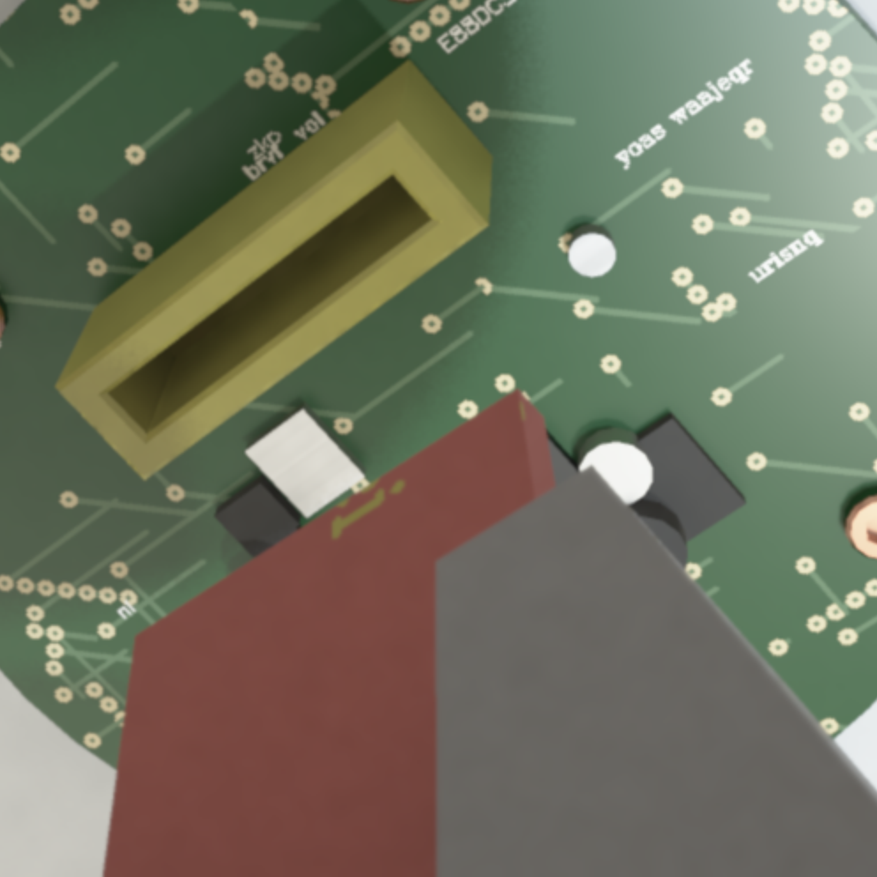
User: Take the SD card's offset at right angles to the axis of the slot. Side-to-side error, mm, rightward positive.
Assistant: 7 mm
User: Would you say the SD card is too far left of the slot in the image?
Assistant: No
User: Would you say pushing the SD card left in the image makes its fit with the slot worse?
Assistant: No
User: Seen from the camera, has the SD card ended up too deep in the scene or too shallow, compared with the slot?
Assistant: Too shallow
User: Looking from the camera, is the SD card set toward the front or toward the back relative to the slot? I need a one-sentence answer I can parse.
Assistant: It is set toward the front.
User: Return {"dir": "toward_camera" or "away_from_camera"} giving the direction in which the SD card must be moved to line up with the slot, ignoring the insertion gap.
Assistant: {"dir": "away_from_camera"}
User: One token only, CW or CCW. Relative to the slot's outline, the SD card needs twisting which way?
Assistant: CCW
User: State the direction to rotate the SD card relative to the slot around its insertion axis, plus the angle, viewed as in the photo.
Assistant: counterclockwise, 3°
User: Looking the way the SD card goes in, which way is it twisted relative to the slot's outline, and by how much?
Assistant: Clockwise, 3°
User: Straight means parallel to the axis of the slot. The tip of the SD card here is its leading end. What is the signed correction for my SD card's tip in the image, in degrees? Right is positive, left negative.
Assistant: 6°
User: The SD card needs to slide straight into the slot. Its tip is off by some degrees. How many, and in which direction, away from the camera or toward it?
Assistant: 5 degrees, toward the camera.
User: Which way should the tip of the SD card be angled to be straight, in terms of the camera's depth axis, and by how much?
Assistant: Away from the camera, 5°
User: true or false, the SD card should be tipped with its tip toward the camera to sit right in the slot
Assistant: false
